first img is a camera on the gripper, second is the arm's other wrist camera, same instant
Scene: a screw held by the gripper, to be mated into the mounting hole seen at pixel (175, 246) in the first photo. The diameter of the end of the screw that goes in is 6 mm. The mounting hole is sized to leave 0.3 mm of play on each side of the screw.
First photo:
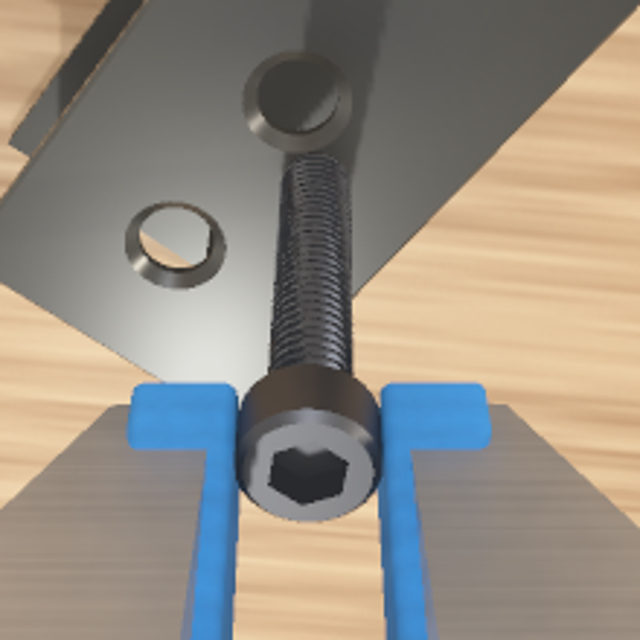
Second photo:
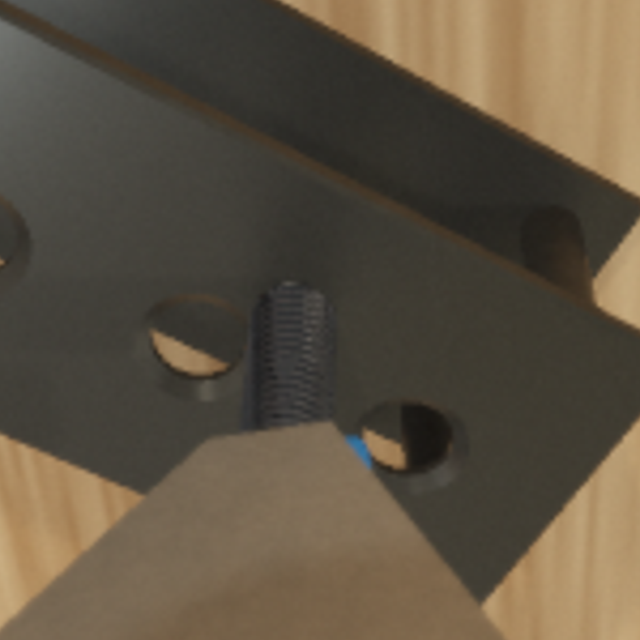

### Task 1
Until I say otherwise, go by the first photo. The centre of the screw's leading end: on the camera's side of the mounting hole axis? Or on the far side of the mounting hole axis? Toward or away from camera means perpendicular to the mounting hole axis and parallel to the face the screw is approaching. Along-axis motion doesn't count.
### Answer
camera's side

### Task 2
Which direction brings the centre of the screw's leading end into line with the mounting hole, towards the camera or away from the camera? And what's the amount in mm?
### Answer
away, 7.9 mm

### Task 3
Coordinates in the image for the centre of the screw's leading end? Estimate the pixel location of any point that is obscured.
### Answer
(315, 182)

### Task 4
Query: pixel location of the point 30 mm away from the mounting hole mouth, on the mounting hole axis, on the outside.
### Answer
(133, 472)

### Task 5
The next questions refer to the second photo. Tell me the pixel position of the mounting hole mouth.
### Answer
(408, 447)

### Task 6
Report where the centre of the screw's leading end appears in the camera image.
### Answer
(293, 318)

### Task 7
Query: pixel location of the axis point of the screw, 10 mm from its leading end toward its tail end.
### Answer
(288, 402)

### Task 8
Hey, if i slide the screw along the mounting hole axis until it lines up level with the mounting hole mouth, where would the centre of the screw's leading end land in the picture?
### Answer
(293, 317)

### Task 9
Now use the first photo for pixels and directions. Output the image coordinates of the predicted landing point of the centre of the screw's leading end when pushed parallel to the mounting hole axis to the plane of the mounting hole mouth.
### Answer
(315, 182)

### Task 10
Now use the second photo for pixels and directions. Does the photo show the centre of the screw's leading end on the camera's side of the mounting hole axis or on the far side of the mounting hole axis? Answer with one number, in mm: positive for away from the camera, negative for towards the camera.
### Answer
-11.0

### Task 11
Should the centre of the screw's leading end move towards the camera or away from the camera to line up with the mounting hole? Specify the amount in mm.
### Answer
away, 11.0 mm
